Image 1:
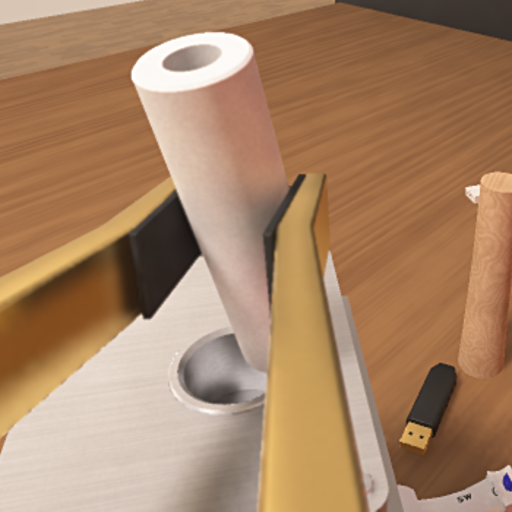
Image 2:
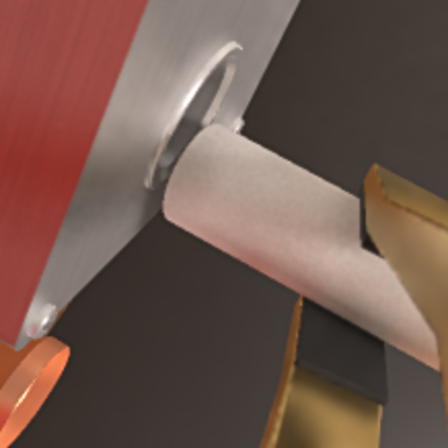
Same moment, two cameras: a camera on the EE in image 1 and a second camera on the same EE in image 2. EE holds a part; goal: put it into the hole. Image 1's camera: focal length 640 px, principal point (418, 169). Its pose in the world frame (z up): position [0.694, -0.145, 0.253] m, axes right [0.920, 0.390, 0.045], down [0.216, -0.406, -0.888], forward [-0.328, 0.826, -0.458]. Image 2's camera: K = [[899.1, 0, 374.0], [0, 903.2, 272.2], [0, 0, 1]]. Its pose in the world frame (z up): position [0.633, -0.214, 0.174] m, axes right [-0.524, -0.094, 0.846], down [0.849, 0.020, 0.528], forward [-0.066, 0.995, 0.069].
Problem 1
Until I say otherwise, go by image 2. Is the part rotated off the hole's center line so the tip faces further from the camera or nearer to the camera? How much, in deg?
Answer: further, 12°
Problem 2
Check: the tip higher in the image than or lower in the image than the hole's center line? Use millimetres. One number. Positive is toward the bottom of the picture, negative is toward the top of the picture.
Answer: 8.2
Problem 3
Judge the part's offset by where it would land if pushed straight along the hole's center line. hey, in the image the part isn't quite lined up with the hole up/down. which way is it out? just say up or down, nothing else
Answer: down
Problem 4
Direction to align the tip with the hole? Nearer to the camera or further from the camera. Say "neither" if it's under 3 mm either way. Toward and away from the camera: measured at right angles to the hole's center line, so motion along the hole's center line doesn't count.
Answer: nearer
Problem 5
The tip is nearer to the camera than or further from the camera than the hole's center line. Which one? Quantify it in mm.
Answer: further, 8.0 mm
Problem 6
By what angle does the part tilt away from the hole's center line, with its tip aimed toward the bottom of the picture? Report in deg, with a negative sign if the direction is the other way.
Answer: 4
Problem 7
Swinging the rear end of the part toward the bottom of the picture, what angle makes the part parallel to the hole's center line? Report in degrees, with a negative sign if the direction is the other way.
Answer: 4
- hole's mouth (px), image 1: (235, 361)
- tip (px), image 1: (284, 337)
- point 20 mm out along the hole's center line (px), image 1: (227, 291)
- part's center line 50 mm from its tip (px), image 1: (228, 167)
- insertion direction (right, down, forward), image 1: [-0.05, 0.89, 0.46]
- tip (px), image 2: (195, 173)
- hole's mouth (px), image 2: (197, 119)
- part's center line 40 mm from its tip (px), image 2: (388, 278)
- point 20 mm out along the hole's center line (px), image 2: (296, 181)
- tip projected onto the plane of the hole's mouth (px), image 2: (180, 163)
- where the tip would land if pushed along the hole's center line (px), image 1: (284, 348)
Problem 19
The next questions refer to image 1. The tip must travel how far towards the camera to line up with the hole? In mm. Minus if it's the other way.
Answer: 2.0
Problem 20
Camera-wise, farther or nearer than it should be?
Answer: Farther
